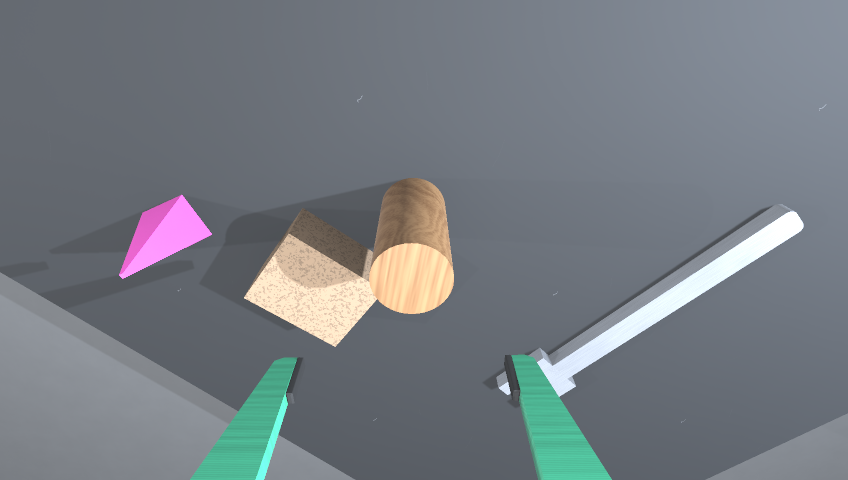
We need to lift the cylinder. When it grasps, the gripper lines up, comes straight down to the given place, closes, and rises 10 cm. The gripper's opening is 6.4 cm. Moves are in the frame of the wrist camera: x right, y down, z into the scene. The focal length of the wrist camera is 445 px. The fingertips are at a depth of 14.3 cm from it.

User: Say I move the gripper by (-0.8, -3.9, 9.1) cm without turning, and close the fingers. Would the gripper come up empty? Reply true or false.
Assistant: false

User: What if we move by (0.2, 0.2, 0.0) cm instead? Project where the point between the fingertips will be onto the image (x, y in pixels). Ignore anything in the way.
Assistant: (409, 367)

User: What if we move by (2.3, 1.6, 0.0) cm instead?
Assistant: (475, 411)

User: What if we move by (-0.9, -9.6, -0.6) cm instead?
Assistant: (375, 52)

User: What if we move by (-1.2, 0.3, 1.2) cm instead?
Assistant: (371, 358)
